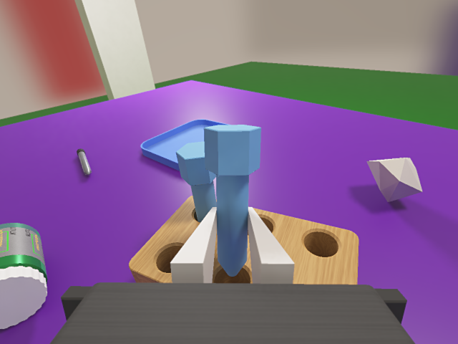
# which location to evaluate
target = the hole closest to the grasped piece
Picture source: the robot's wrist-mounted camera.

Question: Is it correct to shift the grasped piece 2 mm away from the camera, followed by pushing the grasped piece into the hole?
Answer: Not yet. That move goes the wrong way. Tilt the grasped piece's rear end 6 deg left and 15 deg towards the camera, pivoting on its tip. Move the grasped piece 2 mm towards the camera. Then guide it straight in.
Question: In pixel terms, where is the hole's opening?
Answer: (232, 279)
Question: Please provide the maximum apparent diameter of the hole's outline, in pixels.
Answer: 37 px
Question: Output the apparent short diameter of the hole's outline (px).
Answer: 33 px
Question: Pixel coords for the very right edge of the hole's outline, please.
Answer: (250, 276)
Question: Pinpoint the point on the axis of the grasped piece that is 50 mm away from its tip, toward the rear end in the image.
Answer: (232, 205)
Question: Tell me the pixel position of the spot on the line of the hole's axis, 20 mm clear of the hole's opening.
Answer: (229, 259)
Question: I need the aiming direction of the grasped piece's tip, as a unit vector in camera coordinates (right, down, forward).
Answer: [0.00, 0.96, 0.29]
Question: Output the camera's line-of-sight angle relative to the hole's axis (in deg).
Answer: 35 deg
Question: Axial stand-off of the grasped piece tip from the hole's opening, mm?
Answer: 3 mm
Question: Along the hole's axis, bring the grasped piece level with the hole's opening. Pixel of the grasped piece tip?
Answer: (232, 276)
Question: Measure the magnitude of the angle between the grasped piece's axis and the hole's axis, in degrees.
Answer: 16 deg
